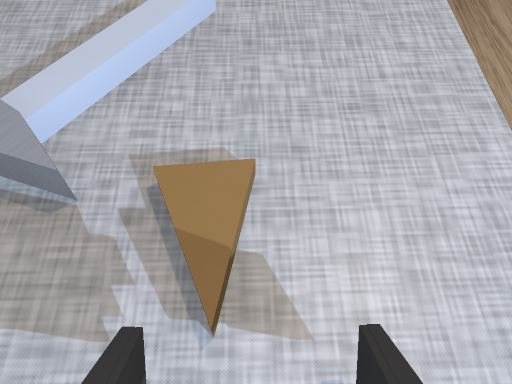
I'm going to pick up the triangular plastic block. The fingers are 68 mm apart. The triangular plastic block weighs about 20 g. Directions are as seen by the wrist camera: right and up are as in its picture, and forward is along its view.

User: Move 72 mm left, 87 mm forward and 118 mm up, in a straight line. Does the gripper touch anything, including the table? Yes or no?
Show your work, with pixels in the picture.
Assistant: Path of the gripper's tip: (251, 355) to (119, 69)
Height above the table: 22 mm to 14 mm
After 83 mm, a finger hits the triangular plastic block at (246, 190).
Answer: Yes

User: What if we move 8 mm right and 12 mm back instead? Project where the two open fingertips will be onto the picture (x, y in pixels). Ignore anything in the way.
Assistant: (161, 373) and (394, 371)

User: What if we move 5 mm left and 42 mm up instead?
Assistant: (128, 224) and (340, 223)
